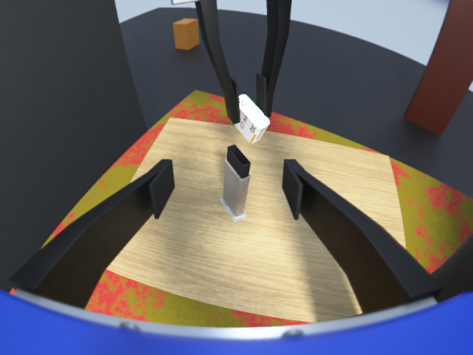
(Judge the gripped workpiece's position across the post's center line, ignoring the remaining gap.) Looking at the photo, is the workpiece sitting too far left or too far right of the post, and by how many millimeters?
Too far right, 3 mm

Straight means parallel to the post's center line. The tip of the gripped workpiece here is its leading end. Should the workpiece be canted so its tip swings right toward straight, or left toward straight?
Right

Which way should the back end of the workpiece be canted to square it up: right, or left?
It should be canted left.

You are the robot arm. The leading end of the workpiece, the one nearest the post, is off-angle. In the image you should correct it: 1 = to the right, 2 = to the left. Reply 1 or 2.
1

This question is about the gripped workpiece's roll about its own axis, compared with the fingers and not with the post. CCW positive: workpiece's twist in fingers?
+21°

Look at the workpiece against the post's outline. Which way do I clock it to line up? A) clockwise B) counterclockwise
A

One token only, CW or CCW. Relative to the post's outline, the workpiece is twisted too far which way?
CCW

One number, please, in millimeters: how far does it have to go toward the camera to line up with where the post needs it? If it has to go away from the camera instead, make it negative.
+10 mm

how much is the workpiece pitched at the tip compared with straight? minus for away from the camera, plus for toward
-19°

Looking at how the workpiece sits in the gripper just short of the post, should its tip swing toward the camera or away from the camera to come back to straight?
Its tip should swing 19° toward the camera.

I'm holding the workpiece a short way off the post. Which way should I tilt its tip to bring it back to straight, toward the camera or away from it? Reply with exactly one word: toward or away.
toward
